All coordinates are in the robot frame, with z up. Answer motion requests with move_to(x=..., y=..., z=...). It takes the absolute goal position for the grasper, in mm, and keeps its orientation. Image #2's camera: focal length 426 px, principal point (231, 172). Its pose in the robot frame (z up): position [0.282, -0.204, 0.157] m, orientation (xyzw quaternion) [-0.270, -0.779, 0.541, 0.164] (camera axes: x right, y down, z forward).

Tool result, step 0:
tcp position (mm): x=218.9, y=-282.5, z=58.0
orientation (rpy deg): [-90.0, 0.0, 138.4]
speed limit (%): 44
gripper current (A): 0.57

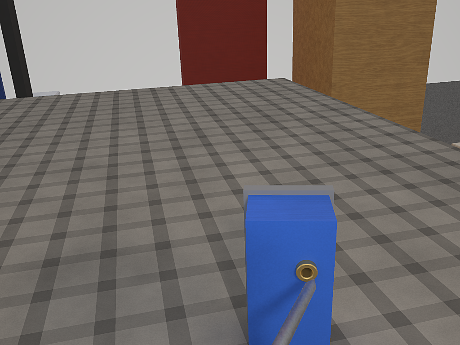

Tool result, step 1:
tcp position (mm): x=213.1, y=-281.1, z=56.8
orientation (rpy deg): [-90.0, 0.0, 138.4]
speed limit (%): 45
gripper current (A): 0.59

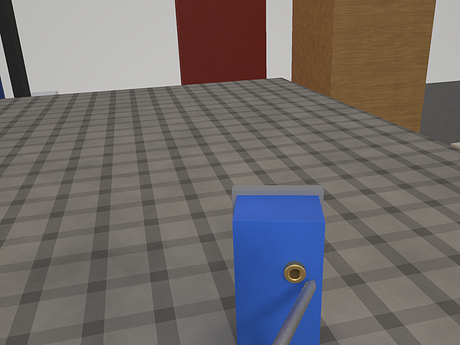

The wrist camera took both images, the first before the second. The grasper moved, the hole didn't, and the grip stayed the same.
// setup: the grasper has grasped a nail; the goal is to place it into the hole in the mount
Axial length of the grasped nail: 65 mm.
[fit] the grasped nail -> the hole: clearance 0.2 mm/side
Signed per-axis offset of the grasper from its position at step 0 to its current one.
x=-5.8, y=1.4, z=-1.2

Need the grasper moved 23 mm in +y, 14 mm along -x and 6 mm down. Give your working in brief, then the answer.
Now at x=213.1, y=-281.1, z=56.8
Move by x=-14.0, y=23.0, z=-6.0
x: 213.1 - 14.0 = 199.1
y: -281.1 + 23.0 = -258.1
z: 56.8 - 6.0 = 50.8
Answer: move_to(x=199.1, y=-258.1, z=50.8)
